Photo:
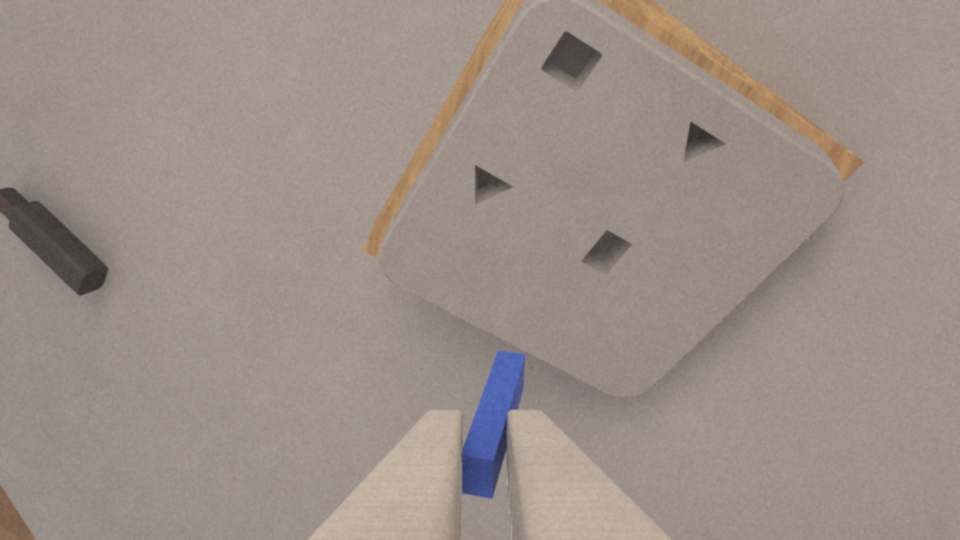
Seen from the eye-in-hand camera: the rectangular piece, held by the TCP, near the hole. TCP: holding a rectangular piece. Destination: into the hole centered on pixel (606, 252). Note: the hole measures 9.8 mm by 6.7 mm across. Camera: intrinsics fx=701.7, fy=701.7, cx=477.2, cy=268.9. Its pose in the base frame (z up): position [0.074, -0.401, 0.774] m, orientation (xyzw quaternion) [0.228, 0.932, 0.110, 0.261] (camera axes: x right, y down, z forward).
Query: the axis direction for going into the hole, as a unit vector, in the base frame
[0.16, -0.37, -0.91]
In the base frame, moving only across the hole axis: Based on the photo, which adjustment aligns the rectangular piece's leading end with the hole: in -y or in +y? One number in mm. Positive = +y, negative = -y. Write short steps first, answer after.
Move right ≈ 19.9 mm, along [-0.82, 0.46, -0.34]
Move away from the camera ≈ -11.4 mm, along [0.55, 0.80, -0.23]
y: 19.9 × 0.46 + -11.4 × 0.8 = 0.0 mm
So: 0.0
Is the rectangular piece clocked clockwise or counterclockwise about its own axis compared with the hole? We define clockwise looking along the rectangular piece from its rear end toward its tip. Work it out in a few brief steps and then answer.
Across its tip, its midline runs from (497, 367) to (524, 371)
Matched to the hole, that would run from (499, 362) to (522, 376)
So it's rolled about 31° counterclockwise
So: counterclockwise
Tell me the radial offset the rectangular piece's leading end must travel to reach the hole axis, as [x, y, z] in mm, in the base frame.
[-22.6, 0.1, -4.1]
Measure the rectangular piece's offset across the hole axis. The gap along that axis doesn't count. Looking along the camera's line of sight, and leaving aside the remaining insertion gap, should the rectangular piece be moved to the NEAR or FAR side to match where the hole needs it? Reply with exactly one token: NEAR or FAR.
NEAR
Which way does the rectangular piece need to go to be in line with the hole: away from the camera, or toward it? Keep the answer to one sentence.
It needs to go toward the camera.
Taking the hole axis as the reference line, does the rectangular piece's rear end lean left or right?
left
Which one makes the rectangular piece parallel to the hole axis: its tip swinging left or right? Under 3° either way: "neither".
left
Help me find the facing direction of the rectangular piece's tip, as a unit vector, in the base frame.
[0.11, -0.22, -0.97]
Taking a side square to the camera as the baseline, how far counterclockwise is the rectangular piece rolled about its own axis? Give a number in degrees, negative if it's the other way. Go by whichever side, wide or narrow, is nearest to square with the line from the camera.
13
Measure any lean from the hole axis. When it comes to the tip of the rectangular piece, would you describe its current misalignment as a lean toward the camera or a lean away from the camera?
Away
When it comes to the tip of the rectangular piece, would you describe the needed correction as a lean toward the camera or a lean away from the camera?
Toward
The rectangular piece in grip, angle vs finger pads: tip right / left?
right
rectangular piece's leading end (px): (511, 369)
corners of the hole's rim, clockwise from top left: (607, 229), (632, 244), (605, 275), (580, 261)
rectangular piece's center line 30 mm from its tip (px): (476, 476)
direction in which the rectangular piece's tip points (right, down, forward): [0.23, -0.47, 0.85]
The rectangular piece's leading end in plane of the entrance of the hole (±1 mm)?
no
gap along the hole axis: 25.5 mm
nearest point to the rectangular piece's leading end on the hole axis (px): (613, 325)
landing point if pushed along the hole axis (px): (517, 295)
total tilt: 9°
